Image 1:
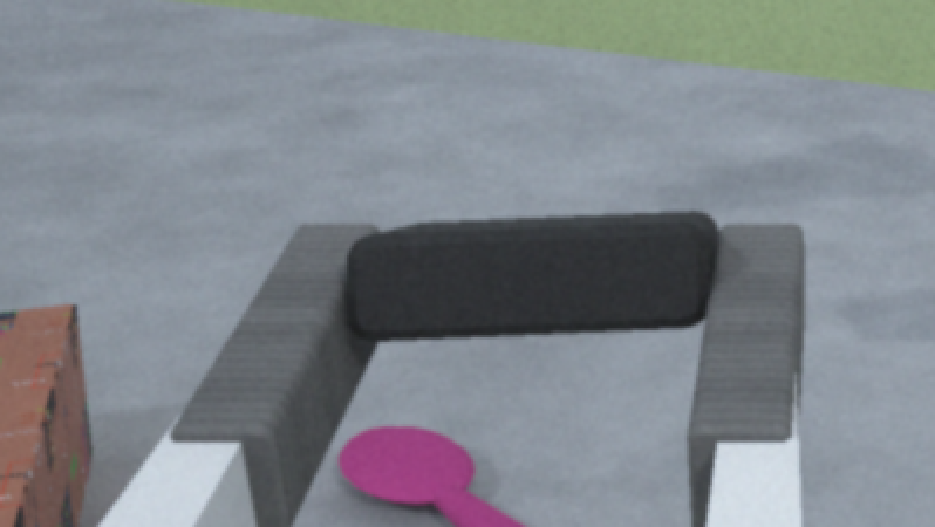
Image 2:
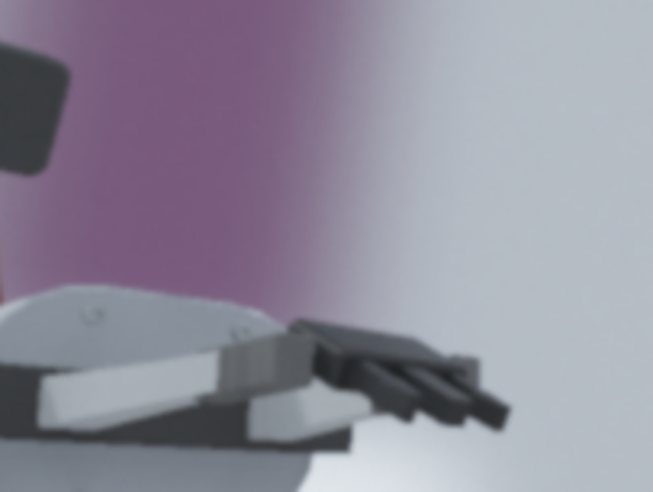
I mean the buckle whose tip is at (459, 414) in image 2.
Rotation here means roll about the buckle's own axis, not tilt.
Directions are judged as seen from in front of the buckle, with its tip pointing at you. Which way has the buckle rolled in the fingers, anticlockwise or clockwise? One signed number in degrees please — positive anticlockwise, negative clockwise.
-2.2
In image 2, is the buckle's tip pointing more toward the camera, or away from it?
toward
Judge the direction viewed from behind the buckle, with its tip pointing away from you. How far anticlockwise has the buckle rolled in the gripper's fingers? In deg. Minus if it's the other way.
2.2
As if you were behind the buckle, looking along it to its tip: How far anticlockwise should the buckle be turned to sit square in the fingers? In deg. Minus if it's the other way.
-2.2
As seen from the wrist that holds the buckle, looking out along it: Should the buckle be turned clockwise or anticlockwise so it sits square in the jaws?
clockwise
